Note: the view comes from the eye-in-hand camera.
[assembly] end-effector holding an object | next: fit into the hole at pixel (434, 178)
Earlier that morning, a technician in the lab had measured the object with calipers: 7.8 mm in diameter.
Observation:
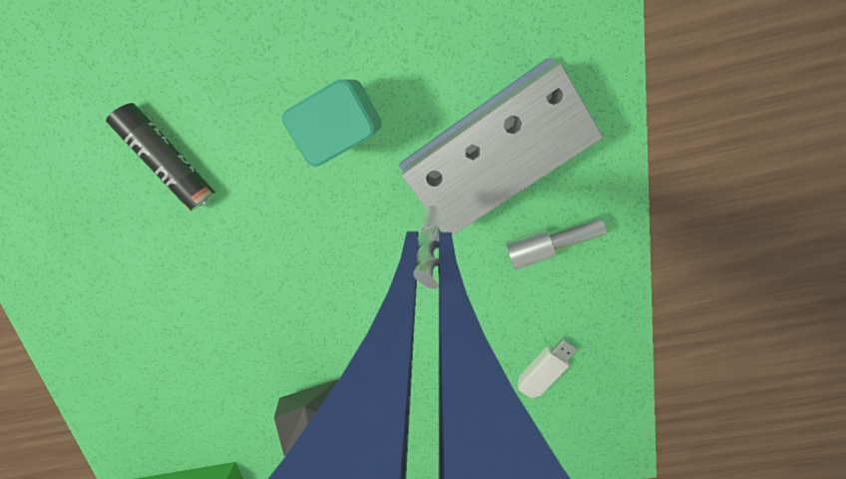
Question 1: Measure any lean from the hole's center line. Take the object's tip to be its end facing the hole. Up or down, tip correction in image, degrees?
Up 5°

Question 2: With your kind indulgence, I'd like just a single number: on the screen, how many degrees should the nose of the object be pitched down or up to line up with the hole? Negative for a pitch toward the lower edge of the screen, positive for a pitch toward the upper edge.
+5°

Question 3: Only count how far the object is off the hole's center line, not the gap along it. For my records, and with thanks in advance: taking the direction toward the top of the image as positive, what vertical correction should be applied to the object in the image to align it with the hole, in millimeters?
+9 mm

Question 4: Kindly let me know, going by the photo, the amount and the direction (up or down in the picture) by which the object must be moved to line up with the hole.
Up, 9 mm

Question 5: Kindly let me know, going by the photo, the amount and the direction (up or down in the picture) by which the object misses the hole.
Down, 9 mm
